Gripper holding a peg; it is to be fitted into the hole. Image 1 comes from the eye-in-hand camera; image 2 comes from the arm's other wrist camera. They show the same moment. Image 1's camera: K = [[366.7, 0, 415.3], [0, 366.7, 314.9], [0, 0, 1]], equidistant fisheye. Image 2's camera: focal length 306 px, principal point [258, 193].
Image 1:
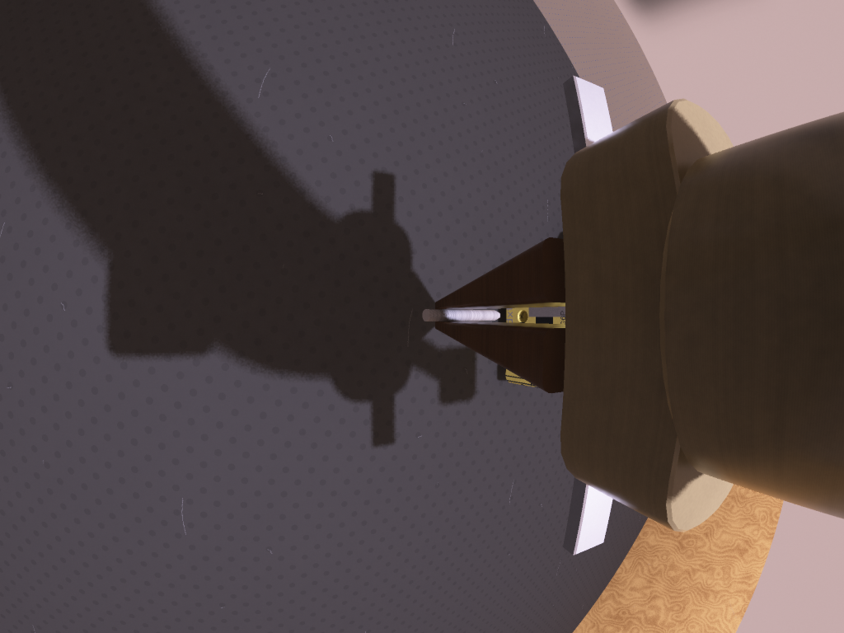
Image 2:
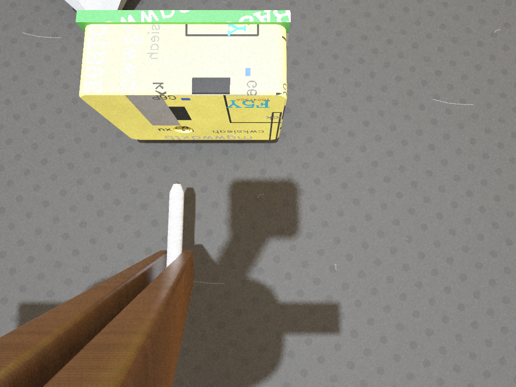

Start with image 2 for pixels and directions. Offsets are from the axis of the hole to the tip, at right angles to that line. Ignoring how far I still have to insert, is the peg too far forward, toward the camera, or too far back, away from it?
It's too far forward.
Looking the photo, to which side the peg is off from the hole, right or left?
Left
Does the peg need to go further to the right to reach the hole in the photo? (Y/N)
Y
